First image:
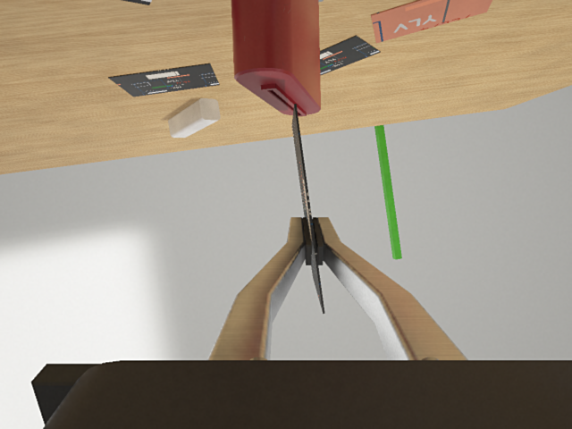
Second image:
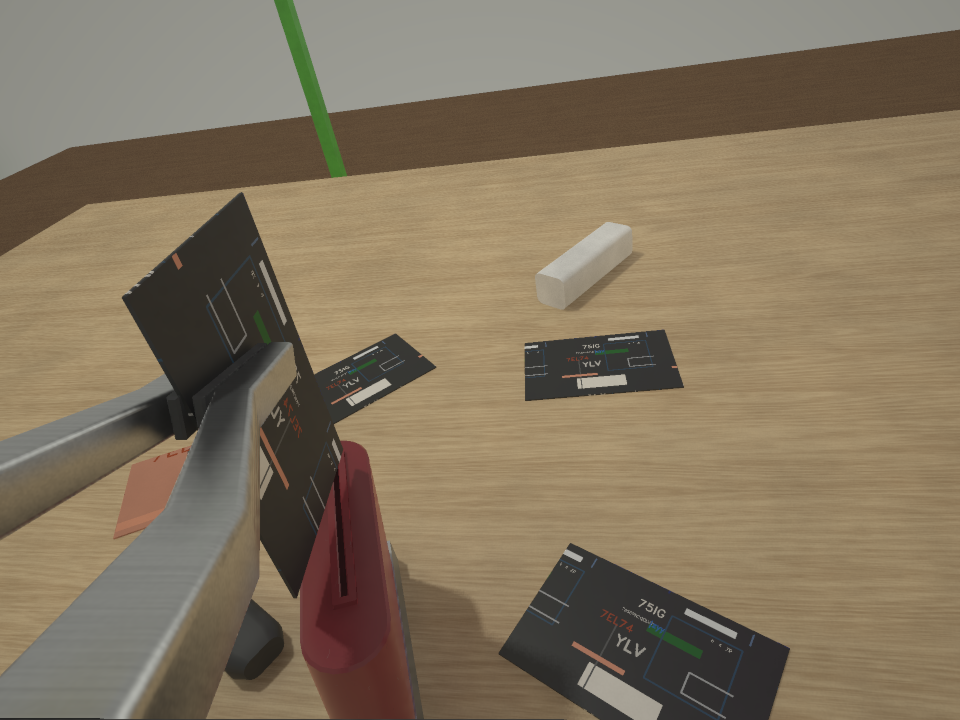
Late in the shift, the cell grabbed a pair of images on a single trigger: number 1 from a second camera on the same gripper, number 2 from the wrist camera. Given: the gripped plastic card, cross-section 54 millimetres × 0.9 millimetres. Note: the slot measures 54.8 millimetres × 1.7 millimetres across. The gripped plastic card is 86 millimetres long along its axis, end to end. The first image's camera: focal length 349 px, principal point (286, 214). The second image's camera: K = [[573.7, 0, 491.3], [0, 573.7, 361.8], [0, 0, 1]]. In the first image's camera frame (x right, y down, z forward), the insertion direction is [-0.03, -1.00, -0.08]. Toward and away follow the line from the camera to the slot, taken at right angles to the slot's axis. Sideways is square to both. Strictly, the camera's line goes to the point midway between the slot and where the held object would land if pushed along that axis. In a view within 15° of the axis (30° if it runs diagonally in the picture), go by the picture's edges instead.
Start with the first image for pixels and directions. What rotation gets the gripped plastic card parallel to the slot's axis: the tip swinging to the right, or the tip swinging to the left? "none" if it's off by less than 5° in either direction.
right
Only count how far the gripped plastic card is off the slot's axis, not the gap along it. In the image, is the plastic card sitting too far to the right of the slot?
Yes
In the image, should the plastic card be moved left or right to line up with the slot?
Left
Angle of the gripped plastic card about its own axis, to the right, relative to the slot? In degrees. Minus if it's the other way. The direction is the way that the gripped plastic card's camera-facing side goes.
15
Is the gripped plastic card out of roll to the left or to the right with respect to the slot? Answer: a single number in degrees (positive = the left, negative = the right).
-15
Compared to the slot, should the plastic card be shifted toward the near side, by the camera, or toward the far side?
Toward the far side, 4.4 mm.
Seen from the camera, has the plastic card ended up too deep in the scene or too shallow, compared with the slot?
Too shallow
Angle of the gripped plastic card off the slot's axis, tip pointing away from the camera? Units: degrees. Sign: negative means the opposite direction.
-1
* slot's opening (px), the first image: (287, 105)
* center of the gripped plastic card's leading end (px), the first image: (293, 116)
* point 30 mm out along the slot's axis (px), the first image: (289, 168)
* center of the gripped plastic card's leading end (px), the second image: (322, 514)
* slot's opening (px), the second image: (338, 515)
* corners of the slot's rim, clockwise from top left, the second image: (331, 455), (337, 454), (347, 592), (340, 593)
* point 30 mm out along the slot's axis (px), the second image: (318, 442)
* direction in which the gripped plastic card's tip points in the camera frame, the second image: [0.14, 0.82, 0.56]
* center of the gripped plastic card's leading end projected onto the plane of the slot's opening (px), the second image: (326, 528)
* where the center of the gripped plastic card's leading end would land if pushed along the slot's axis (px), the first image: (293, 102)
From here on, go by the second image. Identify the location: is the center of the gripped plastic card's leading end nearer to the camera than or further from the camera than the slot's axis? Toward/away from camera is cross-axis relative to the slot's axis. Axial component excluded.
nearer
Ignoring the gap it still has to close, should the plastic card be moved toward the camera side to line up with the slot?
No
